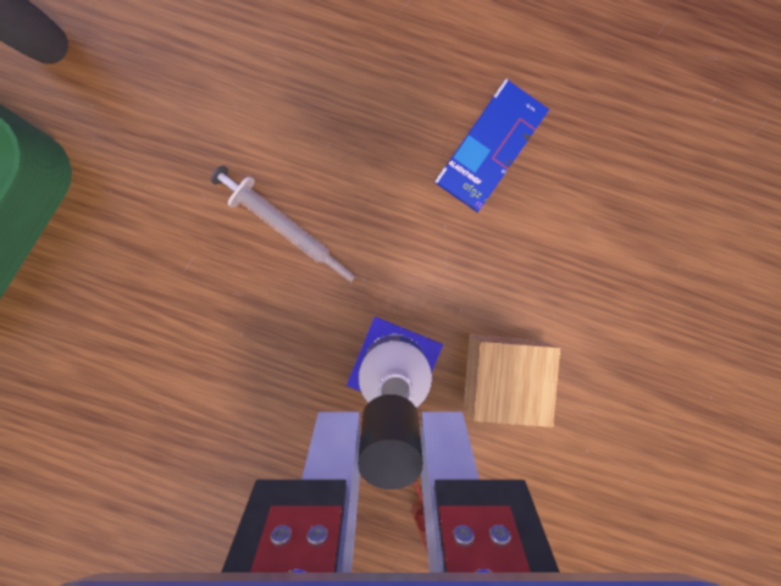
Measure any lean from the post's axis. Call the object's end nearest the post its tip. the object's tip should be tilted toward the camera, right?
no

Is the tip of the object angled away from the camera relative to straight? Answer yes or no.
no

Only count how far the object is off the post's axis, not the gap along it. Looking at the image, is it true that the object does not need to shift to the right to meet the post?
No

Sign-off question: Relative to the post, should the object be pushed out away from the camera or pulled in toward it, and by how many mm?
In toward the camera, 3.5 mm
